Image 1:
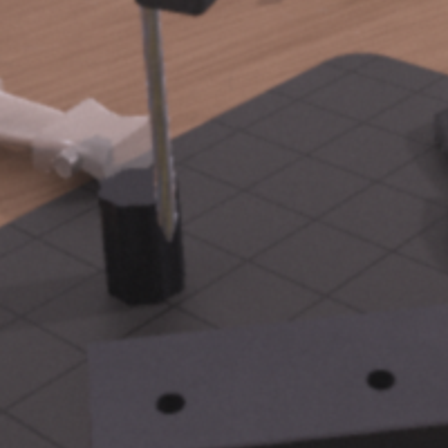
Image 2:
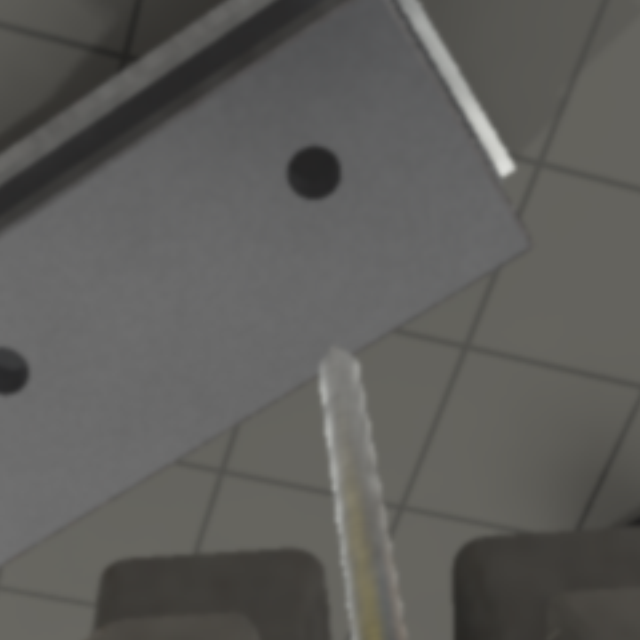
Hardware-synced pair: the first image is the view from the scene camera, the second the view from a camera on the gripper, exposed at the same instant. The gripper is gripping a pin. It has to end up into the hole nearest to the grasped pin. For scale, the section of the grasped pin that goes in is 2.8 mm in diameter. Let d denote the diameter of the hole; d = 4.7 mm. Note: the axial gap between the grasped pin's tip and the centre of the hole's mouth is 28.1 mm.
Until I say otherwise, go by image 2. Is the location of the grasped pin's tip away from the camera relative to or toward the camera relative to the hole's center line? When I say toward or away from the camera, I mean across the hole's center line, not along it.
Away

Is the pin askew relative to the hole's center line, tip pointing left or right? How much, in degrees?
0°
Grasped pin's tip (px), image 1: (169, 241)
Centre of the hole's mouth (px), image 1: (170, 403)
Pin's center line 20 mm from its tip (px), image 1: (159, 128)
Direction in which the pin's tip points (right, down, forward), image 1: [0.04, 0.89, 0.45]
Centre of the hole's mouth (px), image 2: (314, 173)
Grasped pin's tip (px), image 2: (335, 346)
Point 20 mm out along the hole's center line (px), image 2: (325, 251)
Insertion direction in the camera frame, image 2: [-0.02, -0.50, 0.87]
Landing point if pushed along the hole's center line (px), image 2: (318, 222)
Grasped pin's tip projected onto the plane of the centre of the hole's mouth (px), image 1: (181, 384)

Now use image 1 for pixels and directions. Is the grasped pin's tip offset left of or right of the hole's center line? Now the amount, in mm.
1.9 mm right

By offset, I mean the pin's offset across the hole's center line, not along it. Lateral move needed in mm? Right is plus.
-1.9 mm

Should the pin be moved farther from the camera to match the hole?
No
